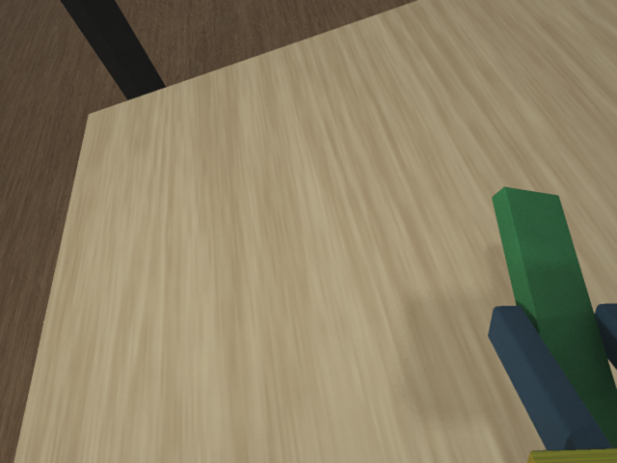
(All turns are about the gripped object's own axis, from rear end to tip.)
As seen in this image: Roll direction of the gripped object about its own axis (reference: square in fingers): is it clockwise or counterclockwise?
clockwise

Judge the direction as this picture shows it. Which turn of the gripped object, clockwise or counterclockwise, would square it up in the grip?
counterclockwise

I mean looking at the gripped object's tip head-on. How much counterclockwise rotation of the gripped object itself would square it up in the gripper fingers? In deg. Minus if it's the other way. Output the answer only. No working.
-16.4

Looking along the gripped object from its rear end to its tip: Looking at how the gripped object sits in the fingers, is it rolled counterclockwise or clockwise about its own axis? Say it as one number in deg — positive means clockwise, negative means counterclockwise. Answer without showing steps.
16.4
